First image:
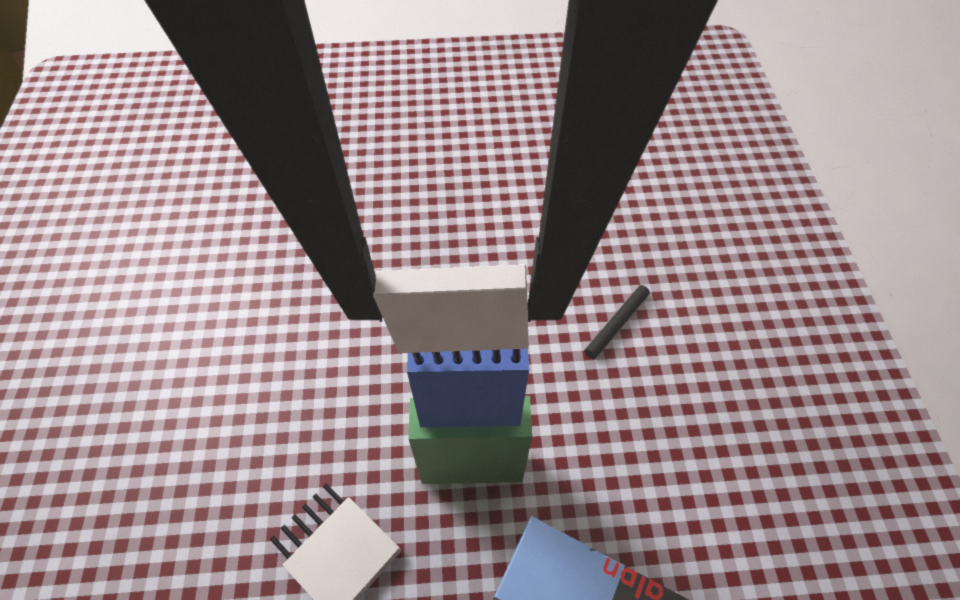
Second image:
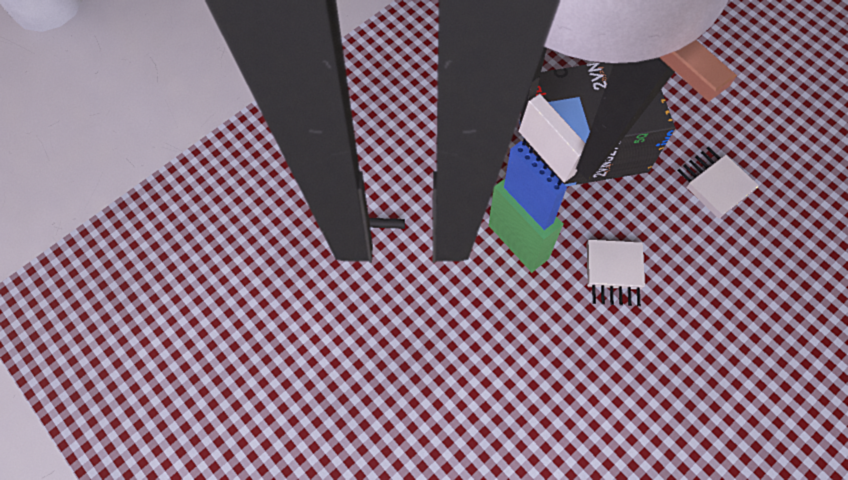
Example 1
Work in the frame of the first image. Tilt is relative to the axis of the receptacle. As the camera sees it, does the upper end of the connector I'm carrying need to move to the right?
Yes
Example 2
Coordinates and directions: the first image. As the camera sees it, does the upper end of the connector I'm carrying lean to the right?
No
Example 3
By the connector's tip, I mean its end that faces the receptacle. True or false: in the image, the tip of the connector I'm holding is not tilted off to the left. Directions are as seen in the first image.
True
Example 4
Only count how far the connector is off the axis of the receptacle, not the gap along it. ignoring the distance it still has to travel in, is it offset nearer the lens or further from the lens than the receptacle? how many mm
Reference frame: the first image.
nearer the lens, 1.4 mm
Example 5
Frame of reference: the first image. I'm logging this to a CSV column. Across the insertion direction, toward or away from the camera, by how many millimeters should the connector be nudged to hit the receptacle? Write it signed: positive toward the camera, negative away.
-1.4
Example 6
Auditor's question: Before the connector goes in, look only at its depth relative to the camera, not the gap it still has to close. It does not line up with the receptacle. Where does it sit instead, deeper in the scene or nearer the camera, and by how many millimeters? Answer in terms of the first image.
Nearer the camera, 1.4 mm
